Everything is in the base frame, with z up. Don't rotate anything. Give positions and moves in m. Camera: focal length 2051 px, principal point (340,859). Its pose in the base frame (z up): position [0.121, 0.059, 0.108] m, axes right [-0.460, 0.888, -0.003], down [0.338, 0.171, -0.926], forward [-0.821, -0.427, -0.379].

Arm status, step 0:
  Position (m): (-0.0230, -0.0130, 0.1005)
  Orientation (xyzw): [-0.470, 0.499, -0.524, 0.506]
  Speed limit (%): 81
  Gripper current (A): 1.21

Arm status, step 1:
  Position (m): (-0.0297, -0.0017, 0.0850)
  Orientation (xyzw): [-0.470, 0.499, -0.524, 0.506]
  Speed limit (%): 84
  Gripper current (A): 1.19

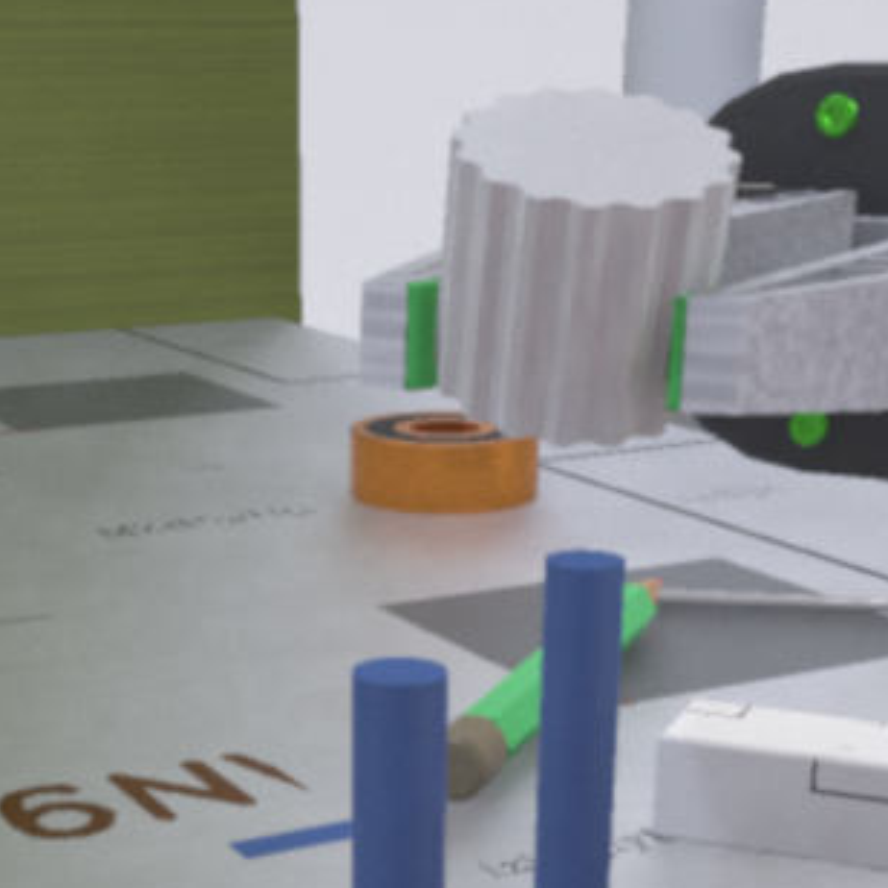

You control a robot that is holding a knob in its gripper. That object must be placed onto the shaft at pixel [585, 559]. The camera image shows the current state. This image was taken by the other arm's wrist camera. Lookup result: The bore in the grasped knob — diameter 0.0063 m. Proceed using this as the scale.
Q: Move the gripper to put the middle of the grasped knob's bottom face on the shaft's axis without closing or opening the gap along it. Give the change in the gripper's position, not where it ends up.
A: (0.0176, 0.0089, 0.0000)
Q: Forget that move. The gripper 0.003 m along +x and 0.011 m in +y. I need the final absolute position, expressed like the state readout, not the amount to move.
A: (-0.0267, 0.0093, 0.0850)
